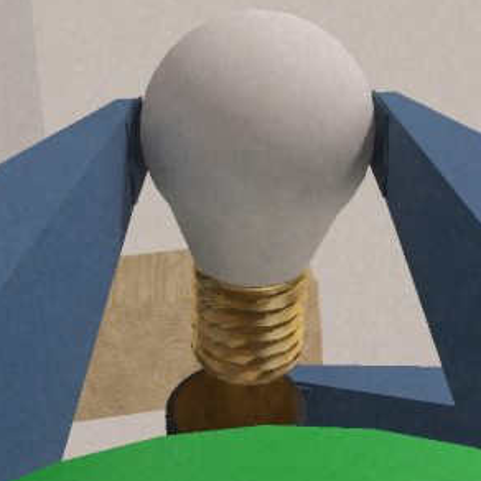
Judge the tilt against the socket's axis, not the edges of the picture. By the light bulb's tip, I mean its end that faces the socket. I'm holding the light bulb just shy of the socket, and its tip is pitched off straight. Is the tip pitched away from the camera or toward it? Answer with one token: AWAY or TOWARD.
AWAY

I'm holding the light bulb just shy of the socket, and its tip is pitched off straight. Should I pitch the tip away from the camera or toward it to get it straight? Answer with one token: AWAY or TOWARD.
TOWARD

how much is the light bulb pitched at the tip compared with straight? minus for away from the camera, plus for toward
-4°

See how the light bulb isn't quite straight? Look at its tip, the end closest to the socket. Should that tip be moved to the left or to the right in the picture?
Right

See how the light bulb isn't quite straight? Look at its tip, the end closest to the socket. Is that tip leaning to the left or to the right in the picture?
Left

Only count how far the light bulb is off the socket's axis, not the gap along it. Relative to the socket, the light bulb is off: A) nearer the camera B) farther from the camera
B

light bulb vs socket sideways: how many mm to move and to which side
2.9 mm, left

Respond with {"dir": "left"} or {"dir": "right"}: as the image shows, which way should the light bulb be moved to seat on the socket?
{"dir": "left"}

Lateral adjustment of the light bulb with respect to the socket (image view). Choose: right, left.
Left
